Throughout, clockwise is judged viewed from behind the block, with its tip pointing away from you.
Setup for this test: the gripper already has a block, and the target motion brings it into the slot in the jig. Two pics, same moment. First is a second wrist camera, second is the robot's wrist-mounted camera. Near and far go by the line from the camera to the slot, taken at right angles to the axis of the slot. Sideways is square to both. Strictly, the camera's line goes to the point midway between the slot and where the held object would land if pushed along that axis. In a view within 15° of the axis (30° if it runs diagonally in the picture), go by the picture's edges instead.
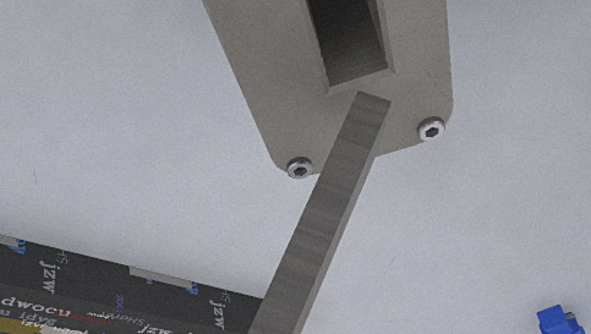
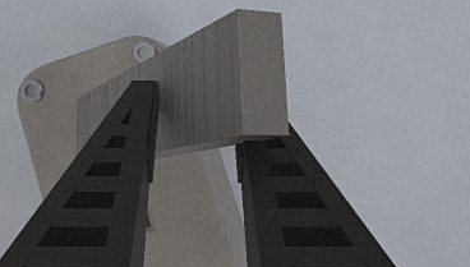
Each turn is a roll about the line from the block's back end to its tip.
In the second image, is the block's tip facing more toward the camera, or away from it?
away
